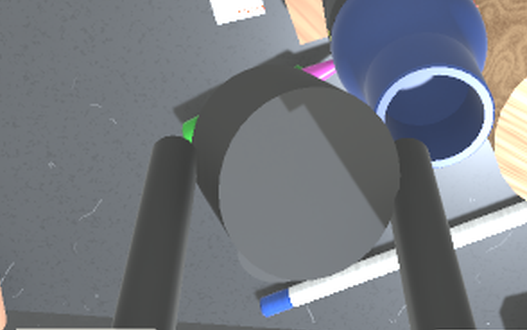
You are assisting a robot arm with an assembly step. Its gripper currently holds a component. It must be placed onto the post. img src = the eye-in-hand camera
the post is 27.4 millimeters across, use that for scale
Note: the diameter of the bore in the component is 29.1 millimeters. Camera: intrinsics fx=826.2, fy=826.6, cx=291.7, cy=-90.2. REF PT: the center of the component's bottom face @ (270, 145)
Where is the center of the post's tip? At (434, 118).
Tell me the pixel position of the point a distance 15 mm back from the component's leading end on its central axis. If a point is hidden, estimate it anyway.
(292, 164)
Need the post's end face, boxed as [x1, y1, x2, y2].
[376, 67, 493, 168]
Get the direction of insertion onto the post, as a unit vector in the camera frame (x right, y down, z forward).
[-0.04, -0.34, 0.94]
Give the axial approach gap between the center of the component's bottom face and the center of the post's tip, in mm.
14.8
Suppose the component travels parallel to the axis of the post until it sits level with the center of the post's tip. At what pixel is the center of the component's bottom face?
(269, 103)
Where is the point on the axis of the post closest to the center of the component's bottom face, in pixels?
(449, 160)
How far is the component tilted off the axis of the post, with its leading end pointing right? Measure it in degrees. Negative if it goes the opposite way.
-18
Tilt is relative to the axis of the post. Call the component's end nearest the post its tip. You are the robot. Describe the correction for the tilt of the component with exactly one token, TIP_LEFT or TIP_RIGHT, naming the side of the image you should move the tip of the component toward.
TIP_RIGHT
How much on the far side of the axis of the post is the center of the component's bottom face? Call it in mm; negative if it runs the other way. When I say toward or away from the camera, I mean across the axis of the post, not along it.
-11.7
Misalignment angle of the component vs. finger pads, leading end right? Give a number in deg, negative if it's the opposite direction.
-15
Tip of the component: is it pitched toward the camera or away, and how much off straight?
Away, 19°
